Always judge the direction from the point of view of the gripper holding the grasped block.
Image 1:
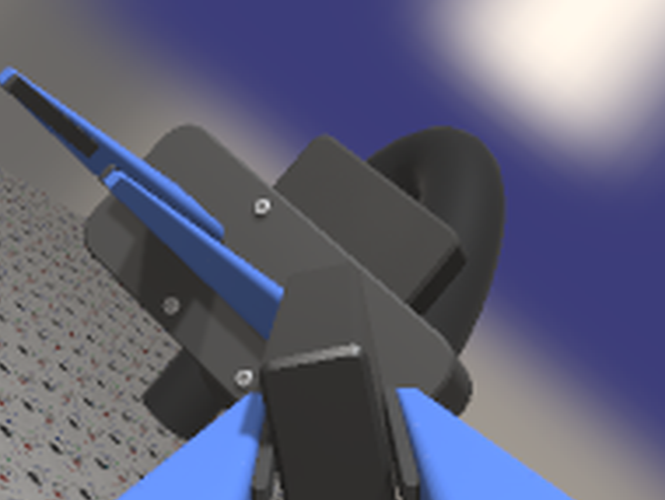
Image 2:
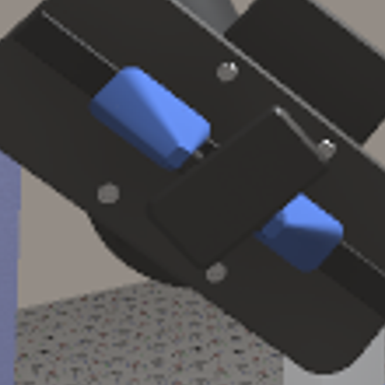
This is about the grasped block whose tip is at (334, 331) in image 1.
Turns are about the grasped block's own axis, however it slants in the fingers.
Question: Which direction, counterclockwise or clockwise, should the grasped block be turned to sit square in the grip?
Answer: clockwise
